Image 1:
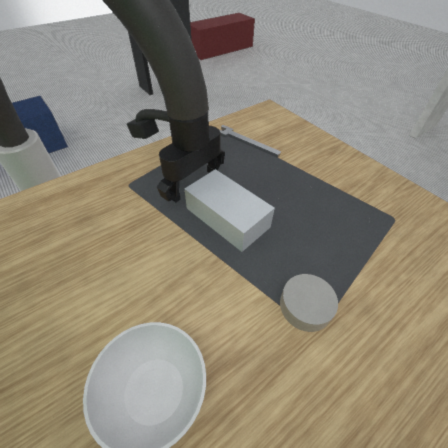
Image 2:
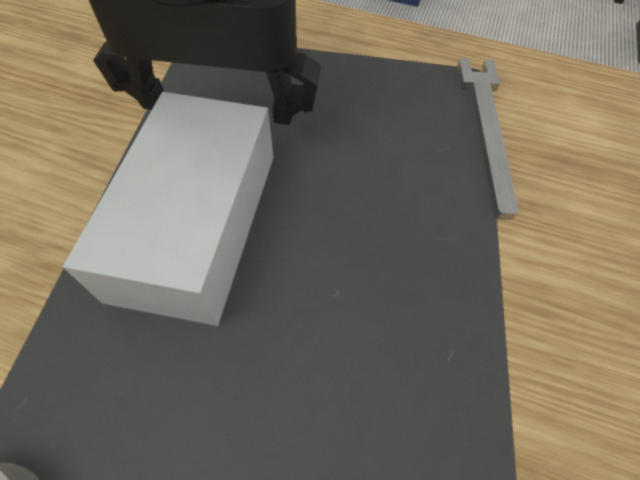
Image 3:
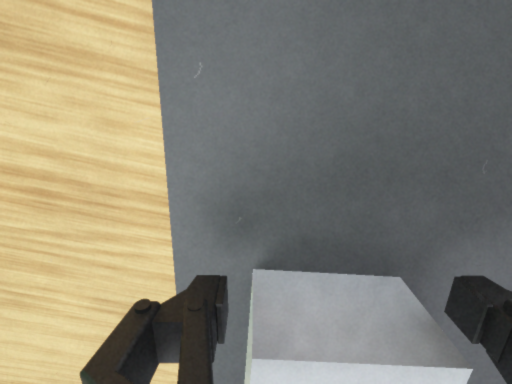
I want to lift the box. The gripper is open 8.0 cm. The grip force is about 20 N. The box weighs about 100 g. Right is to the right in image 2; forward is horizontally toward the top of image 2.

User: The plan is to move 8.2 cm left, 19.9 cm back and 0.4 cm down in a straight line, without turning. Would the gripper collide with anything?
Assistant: Yes
